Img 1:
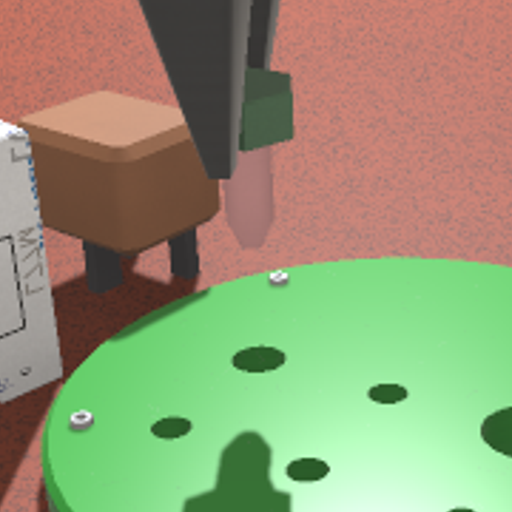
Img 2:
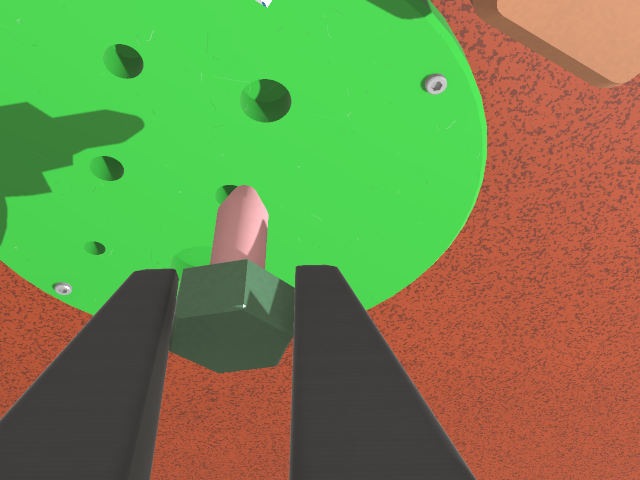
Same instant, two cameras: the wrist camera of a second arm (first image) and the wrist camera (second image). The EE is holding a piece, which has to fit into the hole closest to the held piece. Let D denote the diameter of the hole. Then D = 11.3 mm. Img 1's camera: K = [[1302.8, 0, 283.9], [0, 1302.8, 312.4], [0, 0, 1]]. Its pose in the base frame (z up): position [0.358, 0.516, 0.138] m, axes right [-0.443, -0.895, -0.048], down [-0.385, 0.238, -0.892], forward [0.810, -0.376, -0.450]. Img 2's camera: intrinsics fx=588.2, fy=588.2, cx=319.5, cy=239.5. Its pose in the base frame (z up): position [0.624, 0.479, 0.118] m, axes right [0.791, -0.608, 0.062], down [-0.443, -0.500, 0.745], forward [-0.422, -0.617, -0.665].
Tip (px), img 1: x=251, y=244
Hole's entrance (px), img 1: x=258, y=359
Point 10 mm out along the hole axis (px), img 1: x=255, y=315
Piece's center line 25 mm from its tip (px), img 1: x=244, y=122
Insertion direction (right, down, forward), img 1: [0.05, 0.89, 0.45]
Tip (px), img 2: x=245, y=193
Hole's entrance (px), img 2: x=265, y=101
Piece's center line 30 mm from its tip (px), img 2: x=231, y=330
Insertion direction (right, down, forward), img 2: [-0.06, -0.74, 0.66]
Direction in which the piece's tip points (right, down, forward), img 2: [-0.01, -0.76, 0.65]
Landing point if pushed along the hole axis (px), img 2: x=247, y=106
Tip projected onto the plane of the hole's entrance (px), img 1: x=259, y=368

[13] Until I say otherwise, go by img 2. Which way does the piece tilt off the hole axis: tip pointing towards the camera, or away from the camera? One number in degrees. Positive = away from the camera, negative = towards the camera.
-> -1

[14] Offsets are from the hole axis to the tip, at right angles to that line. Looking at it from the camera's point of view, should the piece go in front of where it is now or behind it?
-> front

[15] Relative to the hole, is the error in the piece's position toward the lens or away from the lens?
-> Away from the lens

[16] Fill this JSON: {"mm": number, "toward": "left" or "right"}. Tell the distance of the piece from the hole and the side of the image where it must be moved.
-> {"mm": 3.9, "toward": "right"}

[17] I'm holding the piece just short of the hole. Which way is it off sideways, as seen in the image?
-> Left.
